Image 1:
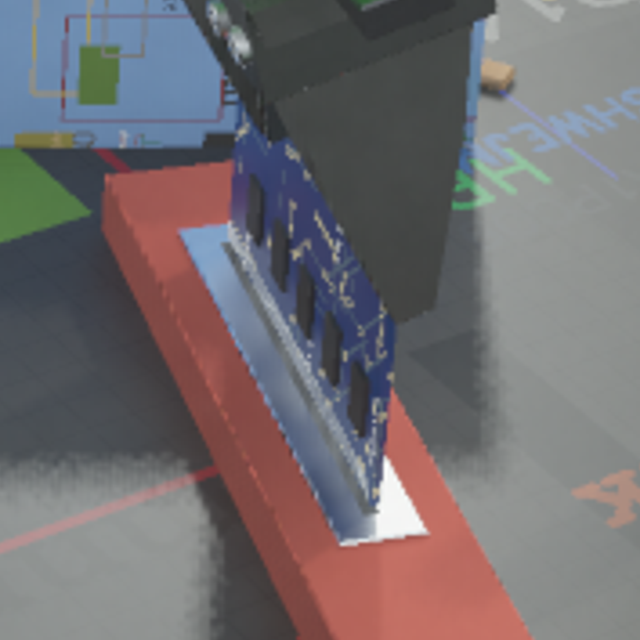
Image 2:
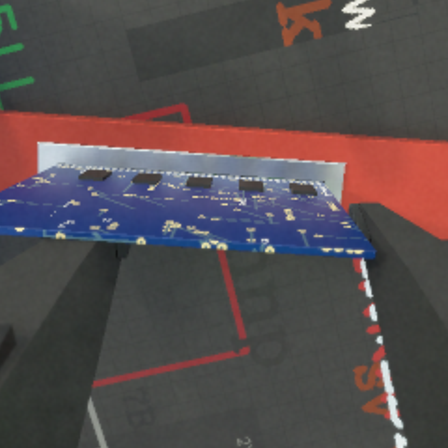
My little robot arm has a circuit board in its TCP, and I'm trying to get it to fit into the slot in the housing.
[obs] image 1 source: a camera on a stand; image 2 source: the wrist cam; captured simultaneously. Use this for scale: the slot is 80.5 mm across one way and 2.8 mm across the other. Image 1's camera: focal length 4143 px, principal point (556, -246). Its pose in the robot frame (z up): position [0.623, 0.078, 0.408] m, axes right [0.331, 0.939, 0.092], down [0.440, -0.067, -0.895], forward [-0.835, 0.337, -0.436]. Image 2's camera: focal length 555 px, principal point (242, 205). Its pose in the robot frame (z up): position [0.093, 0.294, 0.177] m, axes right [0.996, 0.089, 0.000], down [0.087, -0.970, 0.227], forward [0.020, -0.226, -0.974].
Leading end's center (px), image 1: (300, 365)
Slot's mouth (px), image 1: (296, 371)
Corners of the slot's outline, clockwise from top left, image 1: (221, 244), (236, 242), (379, 511), (362, 514)
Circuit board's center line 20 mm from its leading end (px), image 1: (308, 264)
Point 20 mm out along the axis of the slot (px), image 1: (304, 270)
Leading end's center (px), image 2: (191, 176)
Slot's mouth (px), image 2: (190, 177)
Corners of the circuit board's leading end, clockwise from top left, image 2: (63, 164), (317, 181), (317, 187), (63, 169)
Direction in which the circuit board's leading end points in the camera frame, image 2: [0.00, -0.23, 0.97]
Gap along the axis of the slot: 1 mm
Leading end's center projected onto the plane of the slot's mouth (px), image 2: (191, 175)
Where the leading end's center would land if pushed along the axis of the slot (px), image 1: (300, 371)
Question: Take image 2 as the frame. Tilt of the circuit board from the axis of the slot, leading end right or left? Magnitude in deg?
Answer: 0°
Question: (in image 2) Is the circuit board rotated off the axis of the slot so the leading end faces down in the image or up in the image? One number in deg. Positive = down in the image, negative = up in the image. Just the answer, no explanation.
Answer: 0
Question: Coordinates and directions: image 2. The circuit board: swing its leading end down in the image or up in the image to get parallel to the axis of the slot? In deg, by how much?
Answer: 0°
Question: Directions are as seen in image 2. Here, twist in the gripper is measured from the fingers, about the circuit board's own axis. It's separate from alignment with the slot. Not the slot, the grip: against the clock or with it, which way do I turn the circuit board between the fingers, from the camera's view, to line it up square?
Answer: against
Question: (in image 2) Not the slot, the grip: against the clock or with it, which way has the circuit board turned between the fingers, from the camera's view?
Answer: with
